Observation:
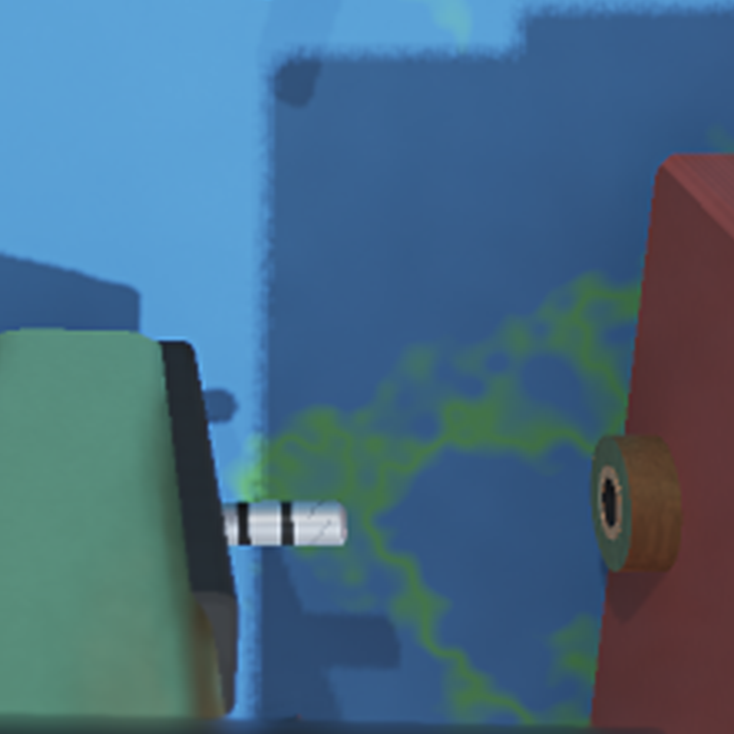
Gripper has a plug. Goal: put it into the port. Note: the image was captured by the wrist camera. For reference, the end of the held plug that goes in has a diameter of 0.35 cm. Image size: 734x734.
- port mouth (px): x=610, y=502
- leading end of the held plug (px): x=345, y=522
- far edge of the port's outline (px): x=602, y=502
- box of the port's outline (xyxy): [602, 477, 617, 528]
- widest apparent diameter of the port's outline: 51 px
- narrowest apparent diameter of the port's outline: 15 px
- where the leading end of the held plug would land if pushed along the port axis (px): x=626, y=525
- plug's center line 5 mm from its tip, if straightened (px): x=283, y=522
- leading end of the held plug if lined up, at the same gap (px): x=338, y=500

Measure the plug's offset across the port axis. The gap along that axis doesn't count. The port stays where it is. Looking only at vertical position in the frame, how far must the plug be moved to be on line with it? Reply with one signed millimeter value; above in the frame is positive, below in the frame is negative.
+2 mm

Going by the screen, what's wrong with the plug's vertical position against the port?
It's low

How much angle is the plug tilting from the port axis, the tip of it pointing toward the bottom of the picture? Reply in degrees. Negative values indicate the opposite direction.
-1

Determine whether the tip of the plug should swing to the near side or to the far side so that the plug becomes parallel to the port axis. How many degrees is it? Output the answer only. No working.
5° to the far side

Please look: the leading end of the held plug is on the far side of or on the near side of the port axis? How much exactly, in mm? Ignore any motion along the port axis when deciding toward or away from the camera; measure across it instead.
4 mm to the near side

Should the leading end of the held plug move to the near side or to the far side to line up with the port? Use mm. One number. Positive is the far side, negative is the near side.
4
